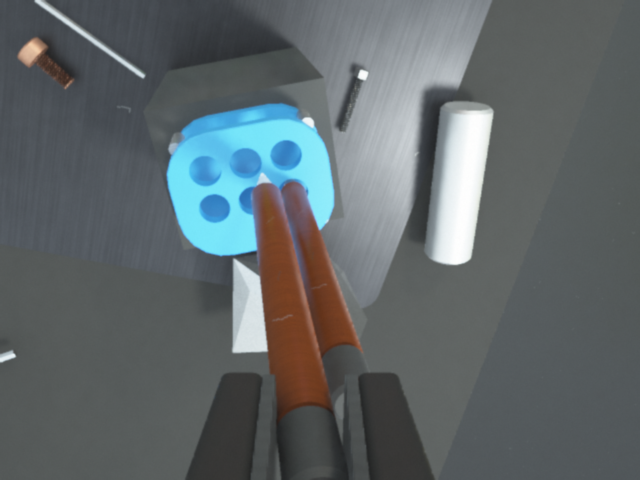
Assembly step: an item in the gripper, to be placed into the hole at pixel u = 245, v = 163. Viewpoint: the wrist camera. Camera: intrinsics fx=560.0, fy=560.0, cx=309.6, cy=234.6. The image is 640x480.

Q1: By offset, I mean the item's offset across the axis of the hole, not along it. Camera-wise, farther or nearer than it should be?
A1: Farther
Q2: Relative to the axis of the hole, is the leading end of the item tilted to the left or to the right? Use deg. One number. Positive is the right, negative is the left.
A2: 0
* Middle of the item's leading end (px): x=262, y=174
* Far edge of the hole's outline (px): x=247, y=178
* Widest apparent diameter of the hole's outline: 32 px
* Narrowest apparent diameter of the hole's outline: 30 px
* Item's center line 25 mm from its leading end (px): x=266, y=199
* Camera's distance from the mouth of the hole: 21.5 cm
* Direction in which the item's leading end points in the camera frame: [-0.13, -0.42, 0.90]
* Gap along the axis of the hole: 8 mm
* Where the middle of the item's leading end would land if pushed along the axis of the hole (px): x=261, y=167
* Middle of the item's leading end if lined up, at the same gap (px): x=246, y=170
